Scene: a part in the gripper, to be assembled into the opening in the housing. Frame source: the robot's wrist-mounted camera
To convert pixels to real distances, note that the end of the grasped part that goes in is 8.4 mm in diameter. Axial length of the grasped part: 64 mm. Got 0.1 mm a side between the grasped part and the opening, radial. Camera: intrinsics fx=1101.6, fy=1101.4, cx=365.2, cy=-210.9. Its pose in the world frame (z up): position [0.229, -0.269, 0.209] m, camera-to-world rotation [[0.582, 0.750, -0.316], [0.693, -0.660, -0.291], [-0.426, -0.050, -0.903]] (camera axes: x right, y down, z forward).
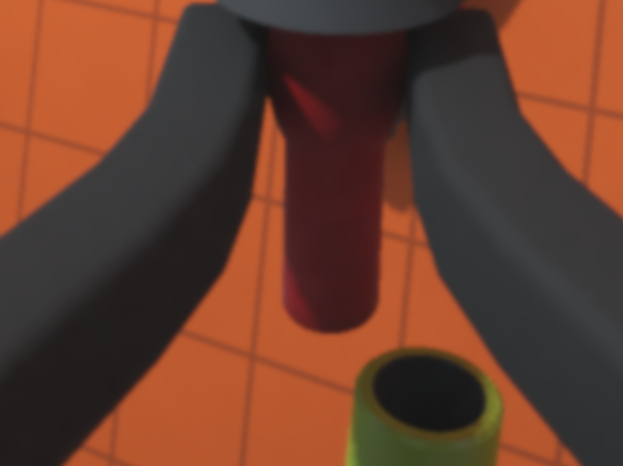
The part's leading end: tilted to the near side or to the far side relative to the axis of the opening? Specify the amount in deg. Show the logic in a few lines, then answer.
If it were straight, the part would be seen about 58° from end-on
It's seen about 52° from end-on
Its back end leans 58 - 52 = 6° to the near side, so its leading end points to the far side
=> far side, 6°
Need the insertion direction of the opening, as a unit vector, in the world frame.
[0.64, -0.76, -0.12]
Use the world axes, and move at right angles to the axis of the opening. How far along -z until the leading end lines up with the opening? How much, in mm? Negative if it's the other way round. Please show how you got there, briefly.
Move right ≈ 8.9 mm, along [0.68, 0.63, -0.37]
Move to the far side ≈ -7.5 mm, along [-0.35, -0.15, -0.92]
z: 8.9 × -0.37 + -7.5 × -0.92 = 3.6 mm
=> -3.6
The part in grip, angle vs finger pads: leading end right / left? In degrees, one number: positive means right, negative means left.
0
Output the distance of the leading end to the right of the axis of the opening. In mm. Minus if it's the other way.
-8.9
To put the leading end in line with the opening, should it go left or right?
right
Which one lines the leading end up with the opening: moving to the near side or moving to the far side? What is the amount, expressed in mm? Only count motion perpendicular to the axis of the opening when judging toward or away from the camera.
near side, 7.5 mm
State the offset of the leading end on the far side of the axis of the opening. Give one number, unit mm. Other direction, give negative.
7.5
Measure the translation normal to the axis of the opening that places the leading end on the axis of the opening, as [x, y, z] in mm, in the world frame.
[8.7, 6.8, 3.6]
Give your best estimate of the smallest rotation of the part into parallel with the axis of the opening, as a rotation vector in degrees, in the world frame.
[-5, -4, -2]
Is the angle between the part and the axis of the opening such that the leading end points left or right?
right
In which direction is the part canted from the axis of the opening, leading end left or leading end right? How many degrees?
right, 4°
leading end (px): (330, 301)
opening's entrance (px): (429, 391)
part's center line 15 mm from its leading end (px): (334, 144)
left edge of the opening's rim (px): (375, 383)
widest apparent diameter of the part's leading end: 92 px
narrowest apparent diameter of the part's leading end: 62 px
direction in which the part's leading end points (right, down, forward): [-0.03, 0.98, 0.22]
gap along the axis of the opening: 1.5 mm
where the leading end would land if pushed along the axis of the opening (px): (328, 318)
